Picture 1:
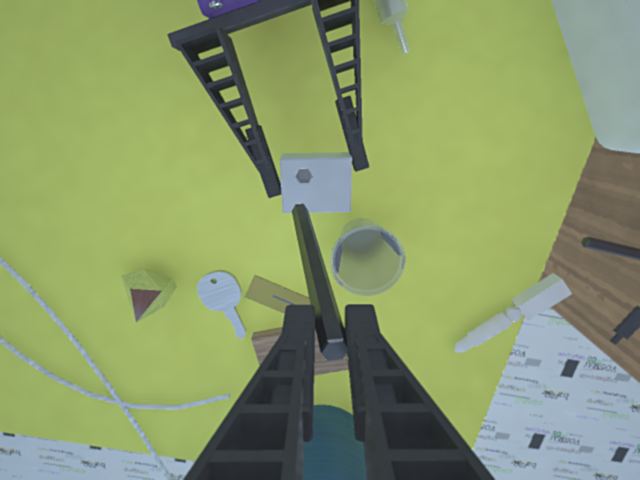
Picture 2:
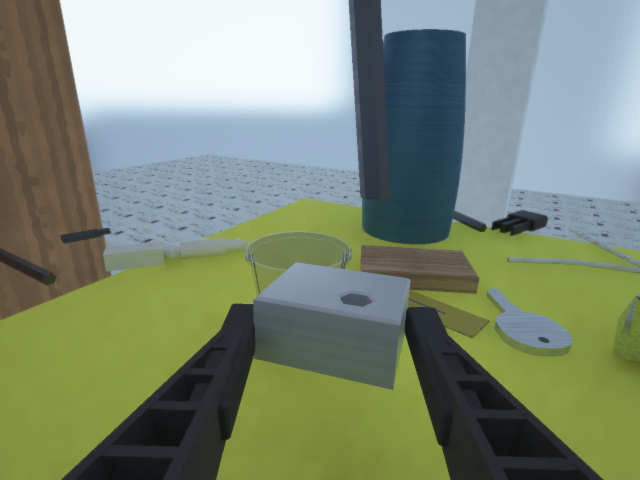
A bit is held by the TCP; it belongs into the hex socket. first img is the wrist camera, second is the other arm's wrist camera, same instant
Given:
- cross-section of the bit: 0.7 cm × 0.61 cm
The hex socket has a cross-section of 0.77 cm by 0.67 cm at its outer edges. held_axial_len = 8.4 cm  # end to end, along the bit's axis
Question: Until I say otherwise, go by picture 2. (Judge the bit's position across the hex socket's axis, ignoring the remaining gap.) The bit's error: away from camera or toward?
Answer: Away from the camera.

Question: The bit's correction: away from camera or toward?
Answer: Toward the camera.

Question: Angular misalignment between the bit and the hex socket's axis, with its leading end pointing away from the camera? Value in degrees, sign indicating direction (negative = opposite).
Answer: -6

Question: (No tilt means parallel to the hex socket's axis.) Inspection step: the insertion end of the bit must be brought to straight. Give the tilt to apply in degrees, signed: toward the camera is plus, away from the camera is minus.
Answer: -6°
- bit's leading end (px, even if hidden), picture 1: (299,210)
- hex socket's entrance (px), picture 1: (303,176)
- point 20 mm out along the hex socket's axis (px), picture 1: (301,187)
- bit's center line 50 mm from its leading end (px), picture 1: (315,272)
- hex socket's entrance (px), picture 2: (356,298)
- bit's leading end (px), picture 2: (375,198)
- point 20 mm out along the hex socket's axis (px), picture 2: (361,212)
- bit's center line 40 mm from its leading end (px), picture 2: (365,13)
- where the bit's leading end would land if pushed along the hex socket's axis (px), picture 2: (368,283)
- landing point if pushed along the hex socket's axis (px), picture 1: (302,196)

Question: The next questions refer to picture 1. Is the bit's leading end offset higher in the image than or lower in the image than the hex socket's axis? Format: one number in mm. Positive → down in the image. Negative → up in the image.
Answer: 9.5

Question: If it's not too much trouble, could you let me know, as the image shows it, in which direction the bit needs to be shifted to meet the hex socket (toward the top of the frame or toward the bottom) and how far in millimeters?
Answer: Toward the top of the frame, 9.5 mm

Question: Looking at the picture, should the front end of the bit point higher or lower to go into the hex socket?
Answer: lower
